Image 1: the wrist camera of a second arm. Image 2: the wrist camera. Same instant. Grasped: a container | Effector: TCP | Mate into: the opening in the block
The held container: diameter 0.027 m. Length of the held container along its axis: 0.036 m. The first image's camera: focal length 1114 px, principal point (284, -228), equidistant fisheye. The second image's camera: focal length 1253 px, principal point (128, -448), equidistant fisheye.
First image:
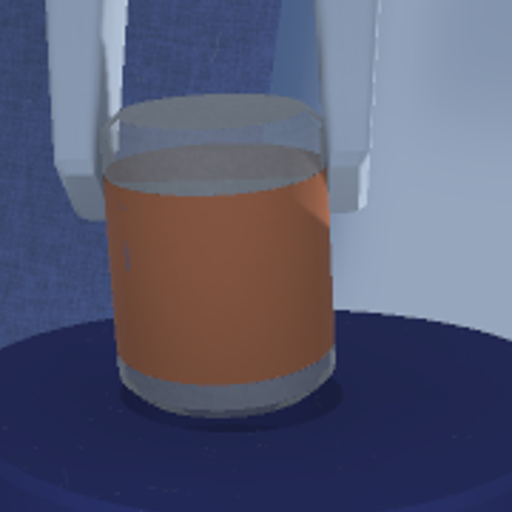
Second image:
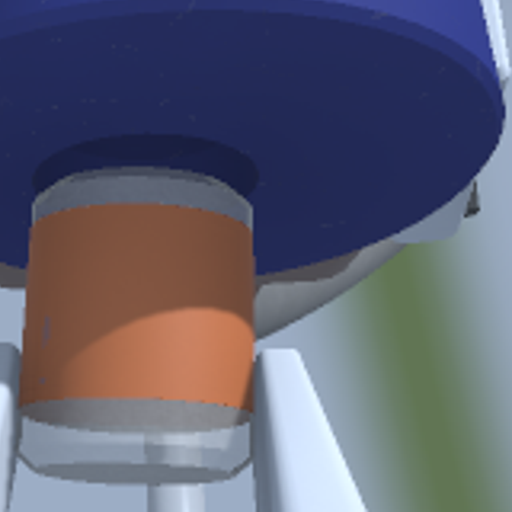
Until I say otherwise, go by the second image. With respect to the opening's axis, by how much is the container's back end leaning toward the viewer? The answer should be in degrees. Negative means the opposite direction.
-5
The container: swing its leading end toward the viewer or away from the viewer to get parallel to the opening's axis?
away
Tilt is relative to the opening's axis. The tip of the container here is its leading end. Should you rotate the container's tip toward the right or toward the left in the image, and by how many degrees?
Toward the left, 3°
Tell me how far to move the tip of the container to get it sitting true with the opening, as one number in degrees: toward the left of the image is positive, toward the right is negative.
3°
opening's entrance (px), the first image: (231, 392)
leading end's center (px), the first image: (228, 378)
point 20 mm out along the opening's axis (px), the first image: (230, 244)
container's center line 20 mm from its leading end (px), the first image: (218, 233)
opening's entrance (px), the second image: (145, 183)
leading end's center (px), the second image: (142, 198)
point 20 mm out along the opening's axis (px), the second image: (149, 330)
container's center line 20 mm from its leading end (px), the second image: (138, 350)
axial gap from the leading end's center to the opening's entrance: 2.0 mm
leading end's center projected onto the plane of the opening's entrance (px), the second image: (142, 184)
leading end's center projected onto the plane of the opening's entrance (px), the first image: (228, 392)
